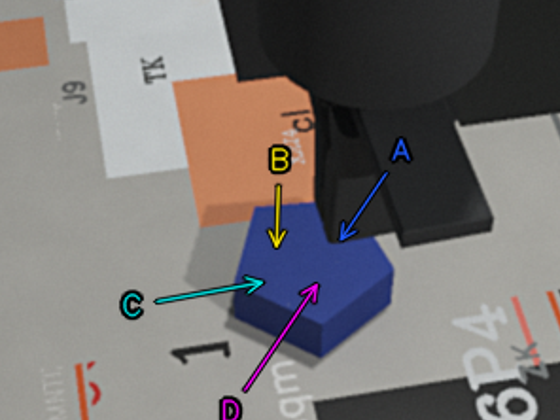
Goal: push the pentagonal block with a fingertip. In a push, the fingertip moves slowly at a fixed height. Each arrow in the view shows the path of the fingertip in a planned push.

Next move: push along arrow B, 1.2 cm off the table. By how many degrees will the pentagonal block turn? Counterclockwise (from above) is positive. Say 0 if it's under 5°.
12
